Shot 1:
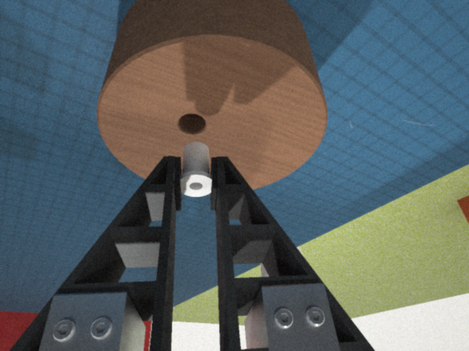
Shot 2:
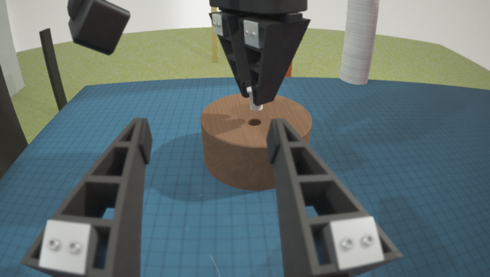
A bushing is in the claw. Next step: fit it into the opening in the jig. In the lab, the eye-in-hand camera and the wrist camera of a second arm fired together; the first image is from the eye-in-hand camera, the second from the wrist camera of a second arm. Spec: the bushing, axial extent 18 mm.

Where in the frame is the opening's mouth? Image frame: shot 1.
[192, 124]

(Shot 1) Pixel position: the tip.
[196, 150]

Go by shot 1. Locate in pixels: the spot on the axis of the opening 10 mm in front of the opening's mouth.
[191, 142]

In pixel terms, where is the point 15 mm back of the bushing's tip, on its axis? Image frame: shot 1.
[196, 179]

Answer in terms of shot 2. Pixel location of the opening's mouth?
[253, 121]

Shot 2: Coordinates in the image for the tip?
[256, 108]

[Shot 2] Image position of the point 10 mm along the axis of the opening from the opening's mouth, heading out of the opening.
[254, 111]

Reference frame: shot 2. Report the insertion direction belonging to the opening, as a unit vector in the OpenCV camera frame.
[-0.01, 0.84, 0.54]

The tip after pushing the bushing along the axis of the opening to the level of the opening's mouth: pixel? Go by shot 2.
[255, 119]

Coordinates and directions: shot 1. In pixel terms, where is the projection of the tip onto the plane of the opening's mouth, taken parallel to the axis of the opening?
[196, 129]

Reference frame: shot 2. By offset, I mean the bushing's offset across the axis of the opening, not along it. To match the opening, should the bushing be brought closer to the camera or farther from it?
Closer

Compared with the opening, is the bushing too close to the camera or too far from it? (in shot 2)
Too far

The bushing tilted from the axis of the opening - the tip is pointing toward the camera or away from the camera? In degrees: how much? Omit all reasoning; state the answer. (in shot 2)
away, 0.8°
